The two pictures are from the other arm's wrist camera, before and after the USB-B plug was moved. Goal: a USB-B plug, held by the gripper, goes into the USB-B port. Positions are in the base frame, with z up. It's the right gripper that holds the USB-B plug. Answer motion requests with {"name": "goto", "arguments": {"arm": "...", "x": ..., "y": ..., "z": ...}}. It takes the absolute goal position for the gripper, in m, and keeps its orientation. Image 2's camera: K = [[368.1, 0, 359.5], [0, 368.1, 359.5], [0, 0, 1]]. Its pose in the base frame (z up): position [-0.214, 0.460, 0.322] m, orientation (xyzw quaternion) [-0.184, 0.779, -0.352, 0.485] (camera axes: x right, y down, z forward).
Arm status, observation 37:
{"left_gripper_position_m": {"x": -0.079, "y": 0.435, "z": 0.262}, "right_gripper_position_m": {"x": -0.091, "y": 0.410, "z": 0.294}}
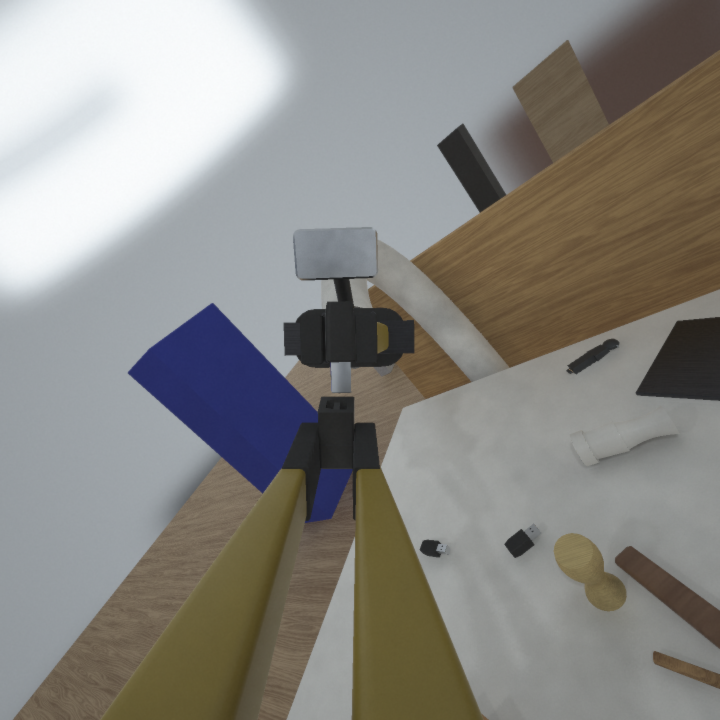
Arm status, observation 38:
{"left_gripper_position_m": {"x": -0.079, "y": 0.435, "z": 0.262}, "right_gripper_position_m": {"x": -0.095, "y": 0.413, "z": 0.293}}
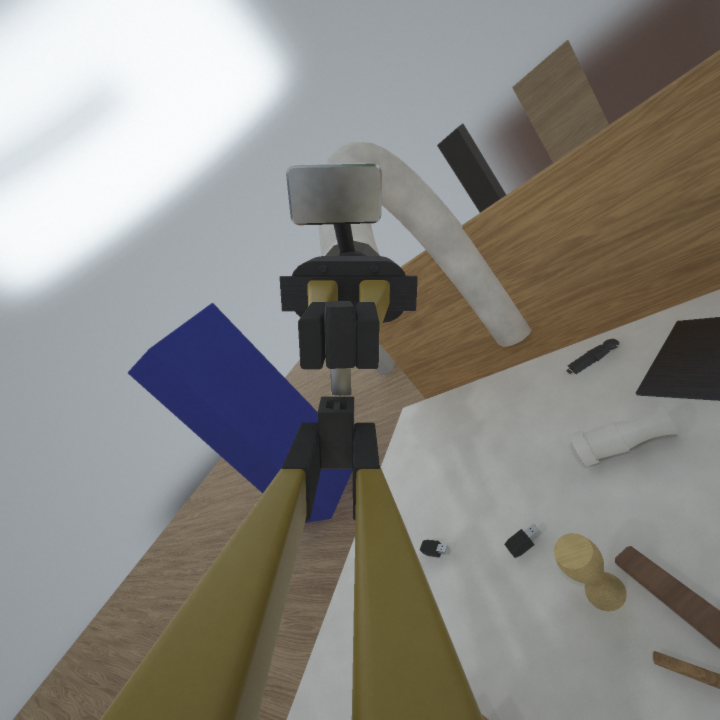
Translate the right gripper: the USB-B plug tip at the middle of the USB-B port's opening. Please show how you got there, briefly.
Now at {"x": -0.095, "y": 0.413, "z": 0.293}
Move by {"x": -0.004, "y": 0.006, "z": -0.001}
x: -0.095 - 0.004 = -0.099
y: 0.413 + 0.006 = 0.419
z: 0.293 - 0.001 = 0.292
Answer: {"name": "goto", "arguments": {"arm": "right", "x": -0.099, "y": 0.419, "z": 0.292}}

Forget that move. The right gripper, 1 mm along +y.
{"name": "goto", "arguments": {"arm": "right", "x": -0.095, "y": 0.414, "z": 0.293}}
